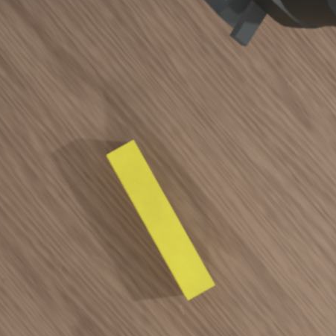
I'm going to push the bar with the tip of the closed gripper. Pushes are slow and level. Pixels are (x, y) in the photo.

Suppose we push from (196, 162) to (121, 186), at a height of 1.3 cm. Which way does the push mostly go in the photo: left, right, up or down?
left

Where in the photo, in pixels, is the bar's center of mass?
(159, 219)

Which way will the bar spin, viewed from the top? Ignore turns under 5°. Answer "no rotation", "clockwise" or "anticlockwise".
anticlockwise
